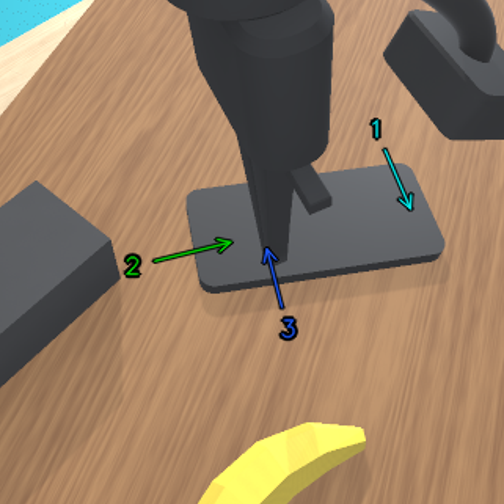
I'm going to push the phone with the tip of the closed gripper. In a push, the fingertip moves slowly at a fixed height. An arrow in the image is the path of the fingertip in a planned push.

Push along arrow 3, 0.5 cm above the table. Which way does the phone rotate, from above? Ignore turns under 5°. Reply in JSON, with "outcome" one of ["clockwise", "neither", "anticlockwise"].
{"outcome": "clockwise"}
